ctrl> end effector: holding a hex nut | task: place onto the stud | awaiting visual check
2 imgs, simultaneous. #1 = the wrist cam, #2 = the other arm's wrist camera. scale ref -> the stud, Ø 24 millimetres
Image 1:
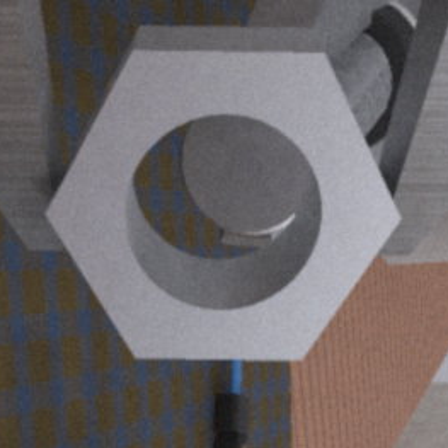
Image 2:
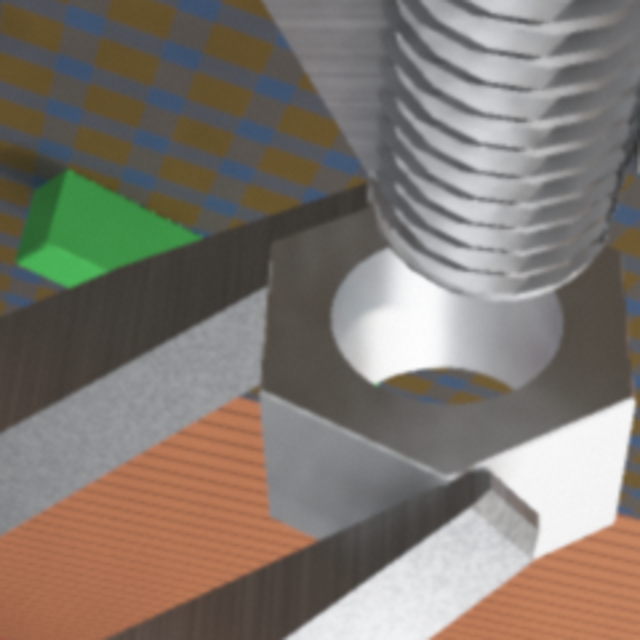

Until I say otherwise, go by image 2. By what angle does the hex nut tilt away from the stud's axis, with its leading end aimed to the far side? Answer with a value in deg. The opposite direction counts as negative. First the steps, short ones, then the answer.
Leading end at (447,317)
20 mm back along its center line: (442,442)
If it were straight, that would be at (438,400)
The difference has a component of 43.6 px to the near side
At about 7.82 px/mm, that's 43.6 / 7.82 = 5.6 mm
Its rear end leans asin(5.6 / 20) = 16° that way, so its leading end points to the far side
So: 16
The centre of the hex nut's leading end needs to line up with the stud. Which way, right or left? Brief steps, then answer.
Leading end at (447,317), stud at (492,195)
Gap along the axis ≈ 21.7 mm
Pushed straight on, it lands at (460,205)
Its miss has a component of 31.3 px left
Scale that way ≈ 10.62 px/mm
Offset = 31.3 / 10.62 = 2.9 mm
So: Right
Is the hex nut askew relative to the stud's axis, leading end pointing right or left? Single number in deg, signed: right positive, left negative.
-3
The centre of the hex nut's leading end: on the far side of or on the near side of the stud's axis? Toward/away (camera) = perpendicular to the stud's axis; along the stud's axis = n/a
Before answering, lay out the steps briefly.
Image 2: leading end at (447,317), stud at (492,195)
Image 1: leading end at (219,174), stud at (247,163)
Let g be the gap along the axis, d the offset away from image 2's camera, and s the offset to the right in image 2
s ≈ -2.9 mm
In image 2 it looks 13.1 mm out along the axis: 0.54 g - 0.84 d - 0.01 s = 13.1
In image 1 it looks 3.9 mm out along the axis: 0.31 g + 0.76 d + 0.58 s = 3.9
Solving: g = 21.8 mm, d = -1.5 mm
So: Near side
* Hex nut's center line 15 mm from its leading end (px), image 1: (222,204)
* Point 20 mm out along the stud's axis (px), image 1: (213,193)
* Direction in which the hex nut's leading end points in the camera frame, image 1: [0.02, -0.52, 0.85]
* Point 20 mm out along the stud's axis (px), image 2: (477,300)
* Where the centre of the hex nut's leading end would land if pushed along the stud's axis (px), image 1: (255,144)
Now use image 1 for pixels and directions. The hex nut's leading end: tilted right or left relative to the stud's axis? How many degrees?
16° left
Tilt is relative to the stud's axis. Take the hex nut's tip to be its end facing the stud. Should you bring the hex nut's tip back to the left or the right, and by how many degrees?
The right, 16°
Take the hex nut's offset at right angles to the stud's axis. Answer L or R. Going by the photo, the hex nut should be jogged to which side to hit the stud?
L
